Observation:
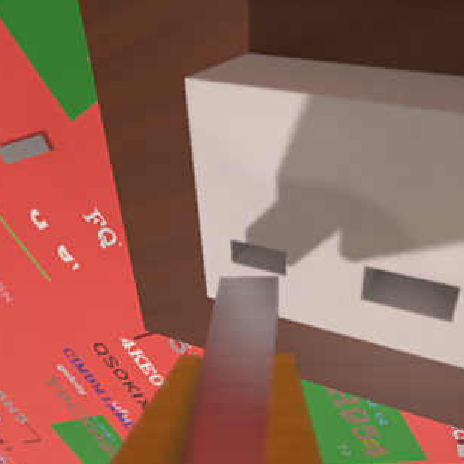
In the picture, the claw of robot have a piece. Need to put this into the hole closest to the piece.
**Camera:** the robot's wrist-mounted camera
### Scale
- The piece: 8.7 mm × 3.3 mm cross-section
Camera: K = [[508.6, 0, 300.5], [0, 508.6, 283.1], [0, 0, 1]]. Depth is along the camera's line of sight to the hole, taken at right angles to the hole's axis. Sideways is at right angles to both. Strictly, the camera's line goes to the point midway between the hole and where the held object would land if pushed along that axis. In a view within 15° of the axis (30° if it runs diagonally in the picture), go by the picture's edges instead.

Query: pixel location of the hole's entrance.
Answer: (258, 257)
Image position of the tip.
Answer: (250, 285)
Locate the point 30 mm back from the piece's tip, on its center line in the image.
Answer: (227, 453)
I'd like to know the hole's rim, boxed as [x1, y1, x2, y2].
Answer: [230, 239, 286, 276]
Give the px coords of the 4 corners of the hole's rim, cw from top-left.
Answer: (230, 239), (286, 252), (286, 276), (231, 262)
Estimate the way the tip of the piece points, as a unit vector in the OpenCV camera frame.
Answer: [0.00, -0.59, 0.81]
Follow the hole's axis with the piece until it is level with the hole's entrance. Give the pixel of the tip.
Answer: (267, 265)
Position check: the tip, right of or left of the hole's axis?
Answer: right
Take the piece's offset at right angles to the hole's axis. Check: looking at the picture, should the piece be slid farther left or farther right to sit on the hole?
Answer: Farther left
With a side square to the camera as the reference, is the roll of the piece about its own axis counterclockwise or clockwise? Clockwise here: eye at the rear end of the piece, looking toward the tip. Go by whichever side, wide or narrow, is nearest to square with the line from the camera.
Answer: counterclockwise
